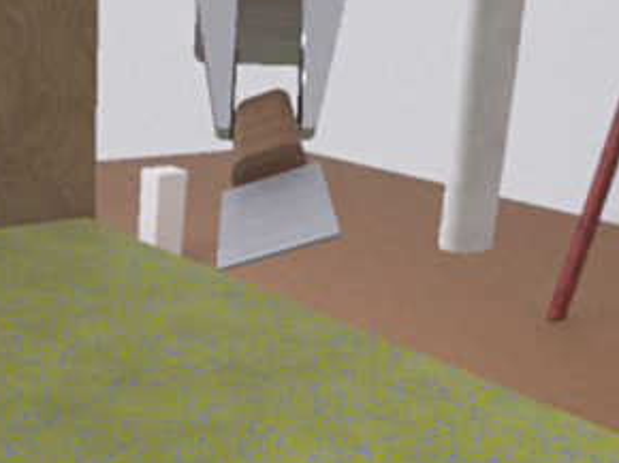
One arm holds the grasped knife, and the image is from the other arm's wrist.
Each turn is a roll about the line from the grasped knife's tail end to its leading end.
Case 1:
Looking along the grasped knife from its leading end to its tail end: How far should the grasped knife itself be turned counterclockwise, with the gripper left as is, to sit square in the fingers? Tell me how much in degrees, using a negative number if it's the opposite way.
-18
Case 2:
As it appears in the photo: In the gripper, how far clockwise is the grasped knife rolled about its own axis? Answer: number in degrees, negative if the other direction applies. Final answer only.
-18
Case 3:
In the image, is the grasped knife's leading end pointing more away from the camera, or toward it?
Toward
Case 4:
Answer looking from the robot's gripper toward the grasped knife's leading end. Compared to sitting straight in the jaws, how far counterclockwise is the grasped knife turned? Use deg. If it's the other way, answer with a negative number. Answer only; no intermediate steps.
-18
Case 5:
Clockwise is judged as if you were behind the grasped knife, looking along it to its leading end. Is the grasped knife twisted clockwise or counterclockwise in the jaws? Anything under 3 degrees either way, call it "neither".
Clockwise
